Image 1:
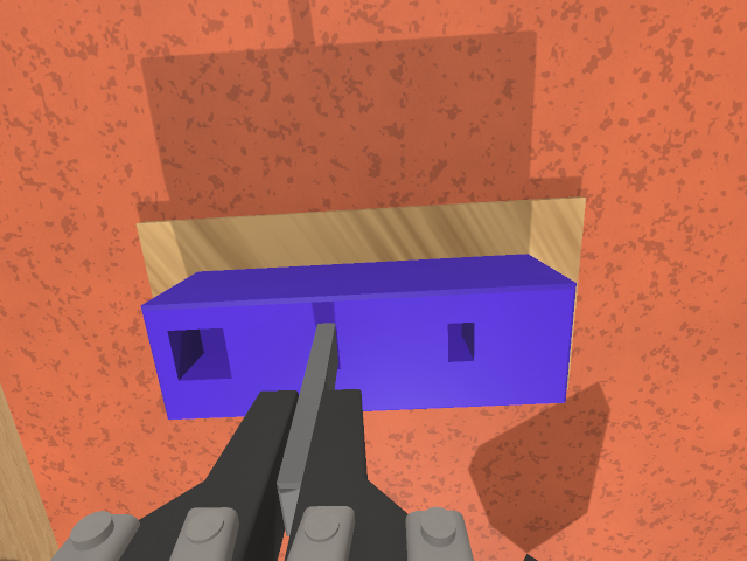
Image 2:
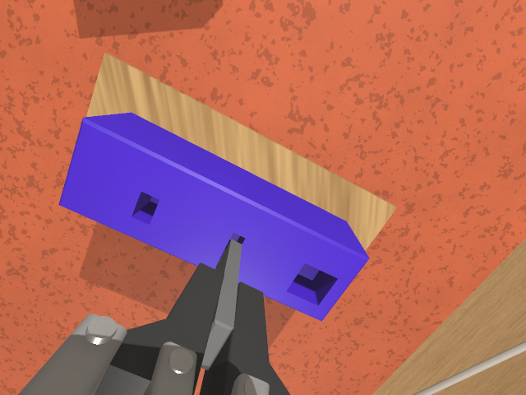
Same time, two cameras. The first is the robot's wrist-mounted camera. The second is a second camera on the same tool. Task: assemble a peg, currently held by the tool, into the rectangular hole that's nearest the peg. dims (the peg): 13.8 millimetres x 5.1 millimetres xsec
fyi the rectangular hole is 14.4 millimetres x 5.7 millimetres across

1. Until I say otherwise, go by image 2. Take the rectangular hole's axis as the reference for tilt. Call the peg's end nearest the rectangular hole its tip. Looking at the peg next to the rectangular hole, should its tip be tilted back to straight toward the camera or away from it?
Its tip should be tilted back toward the camera.
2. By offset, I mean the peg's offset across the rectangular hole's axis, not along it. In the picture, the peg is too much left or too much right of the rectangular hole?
Too much left
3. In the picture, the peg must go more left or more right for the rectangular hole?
More right
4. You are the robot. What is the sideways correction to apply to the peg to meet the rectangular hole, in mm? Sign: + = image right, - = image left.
+1 mm
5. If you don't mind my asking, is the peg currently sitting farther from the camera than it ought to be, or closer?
farther
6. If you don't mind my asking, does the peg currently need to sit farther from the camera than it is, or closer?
closer
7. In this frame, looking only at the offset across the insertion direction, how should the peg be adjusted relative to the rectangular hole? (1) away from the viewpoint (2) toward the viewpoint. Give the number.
2
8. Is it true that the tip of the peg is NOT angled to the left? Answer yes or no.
no
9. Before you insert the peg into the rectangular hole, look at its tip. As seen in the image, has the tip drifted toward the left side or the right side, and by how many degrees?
The left side, 2 degrees
